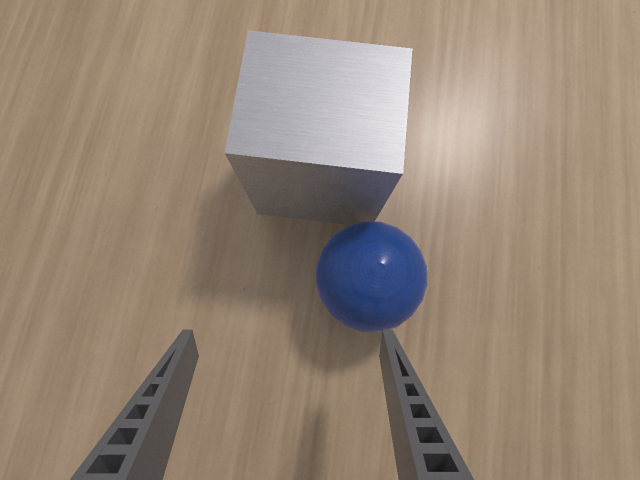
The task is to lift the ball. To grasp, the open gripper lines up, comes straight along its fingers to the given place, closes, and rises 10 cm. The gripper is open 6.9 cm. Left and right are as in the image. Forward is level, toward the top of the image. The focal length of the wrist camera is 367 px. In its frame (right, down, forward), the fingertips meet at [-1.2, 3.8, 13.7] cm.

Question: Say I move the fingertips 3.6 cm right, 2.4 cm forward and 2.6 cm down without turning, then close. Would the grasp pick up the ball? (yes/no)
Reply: yes

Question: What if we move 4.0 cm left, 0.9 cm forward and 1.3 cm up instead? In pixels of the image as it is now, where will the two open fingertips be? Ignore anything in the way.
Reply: [68, 319] and [271, 319]

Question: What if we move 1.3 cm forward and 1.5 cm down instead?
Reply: [209, 309] and [373, 309]

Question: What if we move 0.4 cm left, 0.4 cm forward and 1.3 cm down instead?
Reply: [197, 332] and [365, 331]

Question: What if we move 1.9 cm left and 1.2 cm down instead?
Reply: [156, 341] and [327, 341]

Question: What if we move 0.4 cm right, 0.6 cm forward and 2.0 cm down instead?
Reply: [222, 325] and [382, 325]
